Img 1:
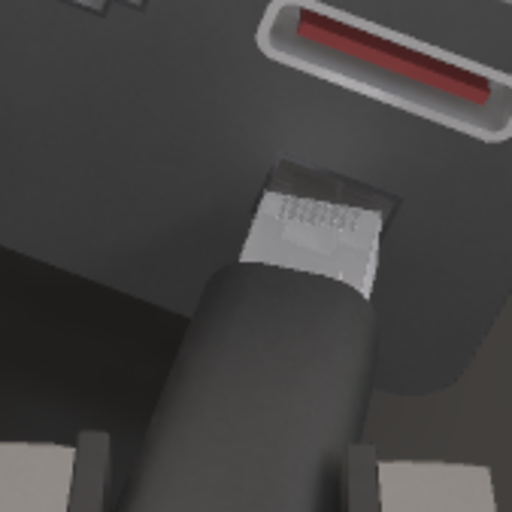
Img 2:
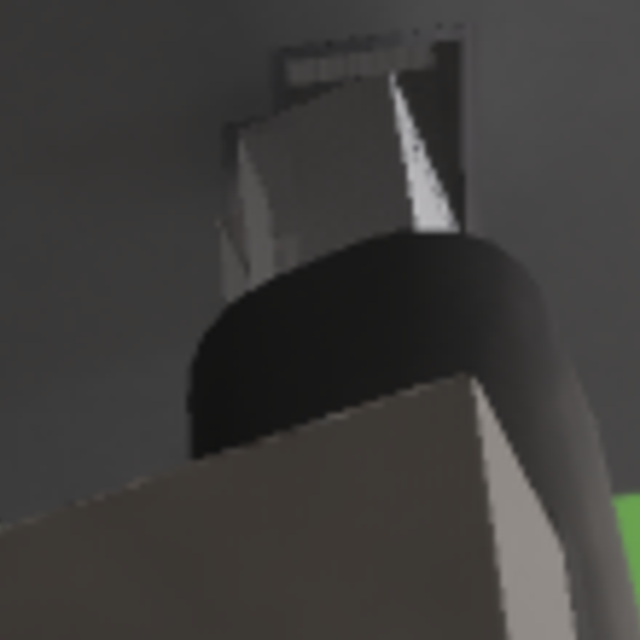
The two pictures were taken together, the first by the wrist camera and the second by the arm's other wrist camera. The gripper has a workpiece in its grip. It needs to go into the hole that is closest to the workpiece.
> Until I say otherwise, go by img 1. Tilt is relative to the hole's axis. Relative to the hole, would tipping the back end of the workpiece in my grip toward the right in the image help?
Yes

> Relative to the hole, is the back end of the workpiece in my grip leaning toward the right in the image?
No

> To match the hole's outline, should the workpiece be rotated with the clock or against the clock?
with

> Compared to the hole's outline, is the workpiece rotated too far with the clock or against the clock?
against

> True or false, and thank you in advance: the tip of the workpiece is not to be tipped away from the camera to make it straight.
True

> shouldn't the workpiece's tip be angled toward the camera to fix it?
yes

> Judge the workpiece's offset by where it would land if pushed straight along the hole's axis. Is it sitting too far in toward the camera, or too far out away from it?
Too far out away from it

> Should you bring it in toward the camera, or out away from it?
In toward the camera

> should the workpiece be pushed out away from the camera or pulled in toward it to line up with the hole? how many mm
pulled in toward the camera, 1 mm
